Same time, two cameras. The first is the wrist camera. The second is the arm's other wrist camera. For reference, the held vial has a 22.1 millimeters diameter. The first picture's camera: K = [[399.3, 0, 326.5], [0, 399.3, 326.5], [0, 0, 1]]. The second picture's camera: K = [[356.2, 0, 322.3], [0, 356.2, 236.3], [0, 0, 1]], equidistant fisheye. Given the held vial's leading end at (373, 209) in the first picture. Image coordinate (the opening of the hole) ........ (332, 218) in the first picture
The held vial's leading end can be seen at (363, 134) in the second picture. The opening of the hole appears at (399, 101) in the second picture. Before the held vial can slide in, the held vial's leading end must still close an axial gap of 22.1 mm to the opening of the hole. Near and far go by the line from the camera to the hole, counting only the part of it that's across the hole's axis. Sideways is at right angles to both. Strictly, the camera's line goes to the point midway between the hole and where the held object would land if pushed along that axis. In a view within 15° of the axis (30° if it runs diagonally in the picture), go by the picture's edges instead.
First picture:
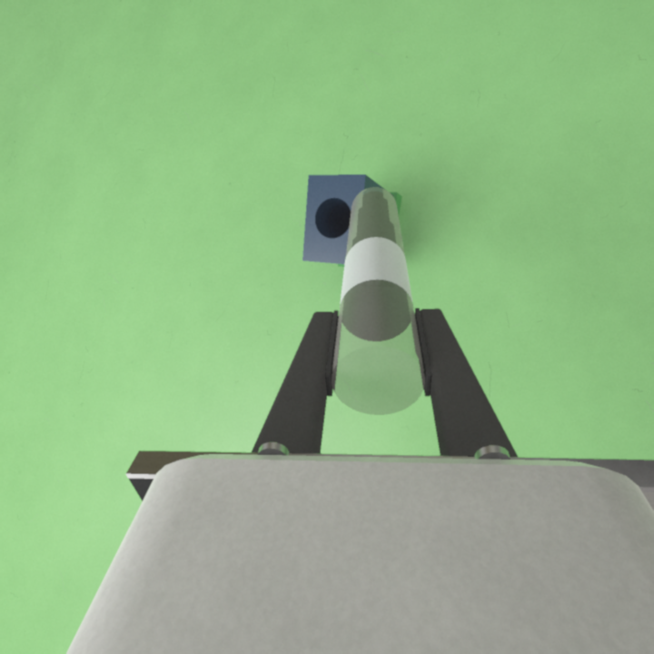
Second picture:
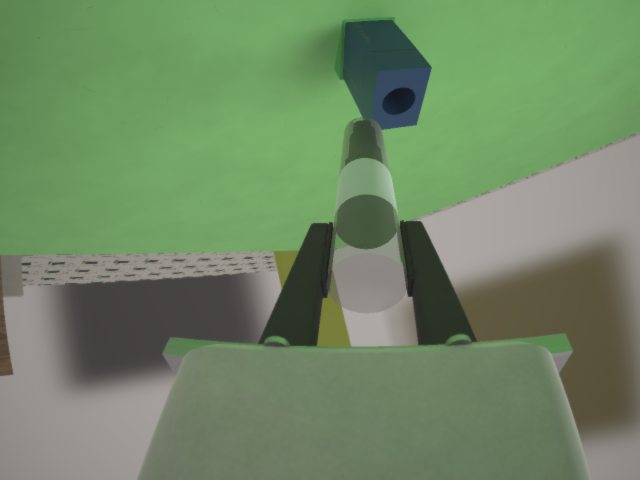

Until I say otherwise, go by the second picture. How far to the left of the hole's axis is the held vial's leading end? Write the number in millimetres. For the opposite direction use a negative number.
28.5

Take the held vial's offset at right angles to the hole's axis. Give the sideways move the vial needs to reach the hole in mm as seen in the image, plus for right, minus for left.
+28.5 mm

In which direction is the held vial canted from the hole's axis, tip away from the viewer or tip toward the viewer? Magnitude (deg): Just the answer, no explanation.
Away, 32 deg

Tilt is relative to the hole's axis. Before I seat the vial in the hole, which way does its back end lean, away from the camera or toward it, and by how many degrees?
Toward the camera, by 32 degrees.

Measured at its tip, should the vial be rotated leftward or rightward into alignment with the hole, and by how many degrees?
Leftward, 4°

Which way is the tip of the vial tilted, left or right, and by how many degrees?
Right, 4 degrees
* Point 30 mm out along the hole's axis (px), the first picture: (310, 210)
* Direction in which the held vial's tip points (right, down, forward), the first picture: [0.09, -0.57, 0.82]
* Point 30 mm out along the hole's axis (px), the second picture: (418, 134)
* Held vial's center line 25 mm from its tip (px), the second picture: (364, 150)
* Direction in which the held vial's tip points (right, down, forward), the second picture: [0.09, -0.57, 0.82]
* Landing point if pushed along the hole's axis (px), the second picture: (351, 110)
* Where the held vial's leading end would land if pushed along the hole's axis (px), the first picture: (385, 215)
